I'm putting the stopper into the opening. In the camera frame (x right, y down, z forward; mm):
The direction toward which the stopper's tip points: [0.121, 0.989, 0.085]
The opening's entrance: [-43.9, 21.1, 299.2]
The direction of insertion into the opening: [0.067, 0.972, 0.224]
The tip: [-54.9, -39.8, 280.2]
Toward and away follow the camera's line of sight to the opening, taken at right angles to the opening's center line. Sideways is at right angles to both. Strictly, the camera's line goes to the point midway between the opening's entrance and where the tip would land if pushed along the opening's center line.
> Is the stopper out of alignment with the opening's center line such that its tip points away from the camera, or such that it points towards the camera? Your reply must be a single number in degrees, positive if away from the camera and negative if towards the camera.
-8

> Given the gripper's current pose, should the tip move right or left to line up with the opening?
Right

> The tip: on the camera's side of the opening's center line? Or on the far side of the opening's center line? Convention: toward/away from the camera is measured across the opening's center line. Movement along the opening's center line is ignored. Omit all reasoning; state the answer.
Camera's side

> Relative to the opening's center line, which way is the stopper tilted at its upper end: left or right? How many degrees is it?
Left, 2°
